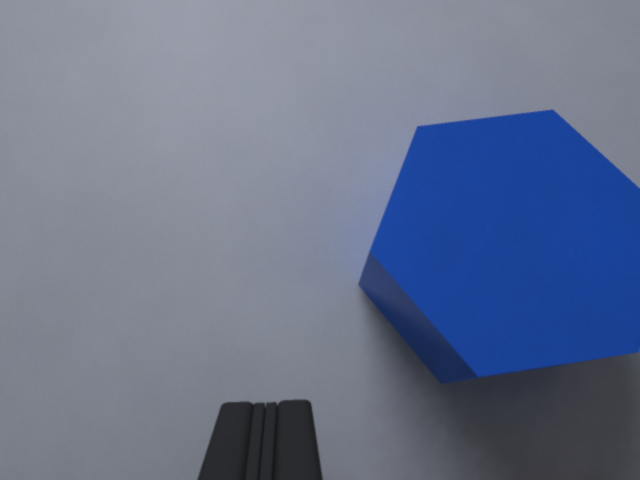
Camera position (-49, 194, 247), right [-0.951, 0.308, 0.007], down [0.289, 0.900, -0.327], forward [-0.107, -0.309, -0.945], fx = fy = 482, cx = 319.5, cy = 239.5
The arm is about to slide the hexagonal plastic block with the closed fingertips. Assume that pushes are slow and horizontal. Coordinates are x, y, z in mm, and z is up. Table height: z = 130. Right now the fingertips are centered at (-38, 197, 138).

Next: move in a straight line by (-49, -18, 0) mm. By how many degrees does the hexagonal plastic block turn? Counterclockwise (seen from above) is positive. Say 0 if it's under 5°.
0

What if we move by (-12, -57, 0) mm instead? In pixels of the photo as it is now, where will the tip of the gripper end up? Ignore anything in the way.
(252, 184)

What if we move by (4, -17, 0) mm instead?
(227, 364)
